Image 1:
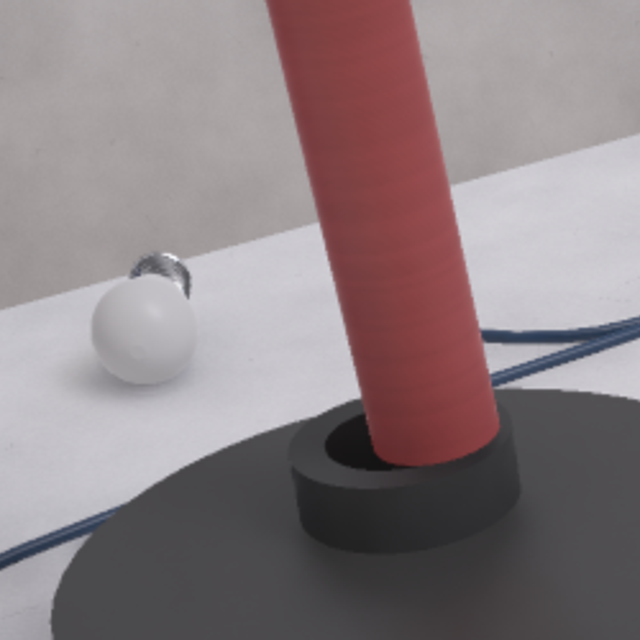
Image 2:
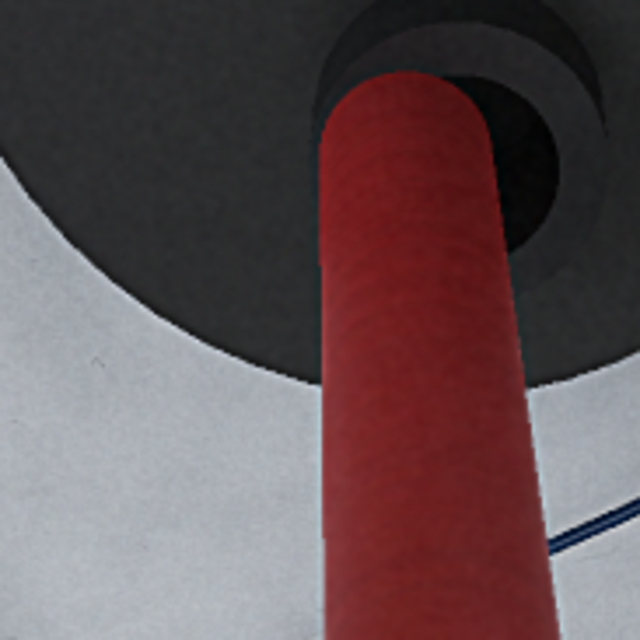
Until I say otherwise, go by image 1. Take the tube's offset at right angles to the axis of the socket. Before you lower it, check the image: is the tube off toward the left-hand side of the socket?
No

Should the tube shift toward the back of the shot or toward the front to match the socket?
Toward the back

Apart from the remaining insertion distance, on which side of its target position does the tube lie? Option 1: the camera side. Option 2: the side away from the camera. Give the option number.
1

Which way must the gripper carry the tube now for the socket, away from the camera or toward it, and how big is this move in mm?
Away from the camera, 3.0 mm.

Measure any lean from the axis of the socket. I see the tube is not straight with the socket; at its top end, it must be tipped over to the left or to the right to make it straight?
It must be tipped to the right.

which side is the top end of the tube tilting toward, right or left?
left

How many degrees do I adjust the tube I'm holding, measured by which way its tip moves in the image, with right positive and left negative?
-3°
